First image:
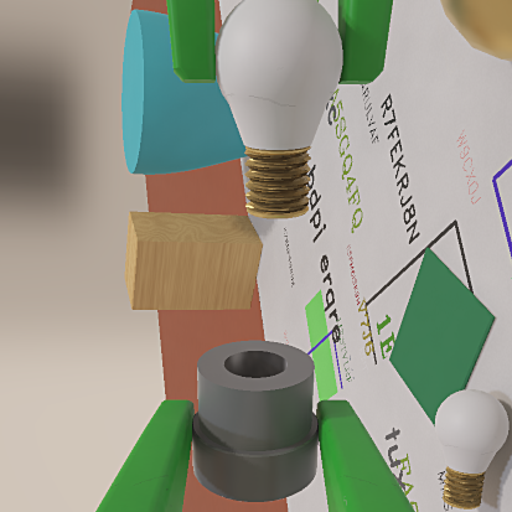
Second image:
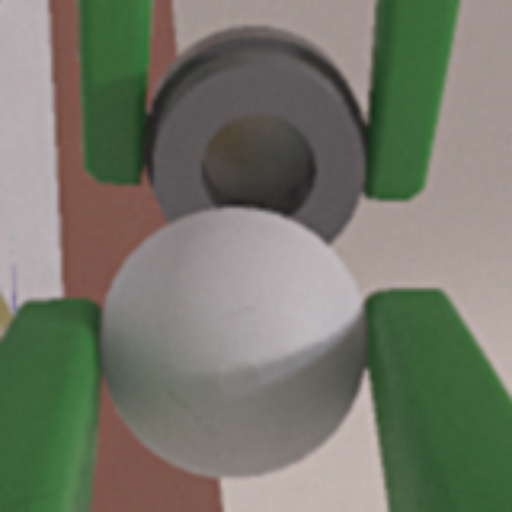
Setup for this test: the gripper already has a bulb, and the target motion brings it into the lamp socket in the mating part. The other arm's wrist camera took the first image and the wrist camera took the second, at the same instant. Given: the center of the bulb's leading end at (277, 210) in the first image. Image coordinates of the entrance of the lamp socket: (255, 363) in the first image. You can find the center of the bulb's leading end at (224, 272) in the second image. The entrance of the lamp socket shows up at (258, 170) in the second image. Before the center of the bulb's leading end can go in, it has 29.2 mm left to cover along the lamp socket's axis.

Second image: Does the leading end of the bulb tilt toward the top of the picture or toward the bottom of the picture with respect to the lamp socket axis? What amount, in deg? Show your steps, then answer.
Leading end at (224, 272)
30 mm back along its center line: (235, 357)
If it were straight, that would be at (228, 369)
The difference has a component of 12.0 px toward the top of the picture
At about 12.4 px/mm, that's 12.0 / 12.4 = 1.0 mm
Its back end leans asin(1.0 / 30) = 2° that way, so its leading end points toward the bottom of the picture
Final answer: down, 2 degrees
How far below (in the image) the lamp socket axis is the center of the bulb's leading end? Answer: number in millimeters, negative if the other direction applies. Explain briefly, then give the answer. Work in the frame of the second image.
Leading end at (224, 272), lamp socket at (258, 170)
Gap along the axis ≈ 29.2 mm
Pushed straight in, it lands at (221, 206)
Its miss has a component of 36.1 px toward the bottom of the picture
Scale that way ≈ 8.97 px/mm
Offset = 36.1 / 8.97 = 4.0 mm
Final answer: 4.0
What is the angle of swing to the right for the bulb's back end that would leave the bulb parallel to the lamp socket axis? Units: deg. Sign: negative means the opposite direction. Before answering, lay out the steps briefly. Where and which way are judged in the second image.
Leading end at (224, 272)
30 mm back along its center line: (235, 357)
If it were straight, that would be at (228, 369)
The difference has a component of 7.0 px to the right
At about 12.9 px/mm, that's 7.0 / 12.9 = 0.5 mm
Its back end leans asin(0.5 / 30) = 1° that way, so its leading end points to the left
Final answer: -1
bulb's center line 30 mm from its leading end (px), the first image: (278, 30)
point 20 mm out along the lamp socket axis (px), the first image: (256, 265)
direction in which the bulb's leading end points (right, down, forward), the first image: [0.01, 0.88, 0.47]
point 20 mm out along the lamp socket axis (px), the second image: (265, 209)
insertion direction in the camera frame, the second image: [0.01, -0.19, 0.98]
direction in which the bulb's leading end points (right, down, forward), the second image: [-0.01, -0.16, 0.99]
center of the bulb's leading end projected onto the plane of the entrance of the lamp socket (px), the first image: (274, 354)
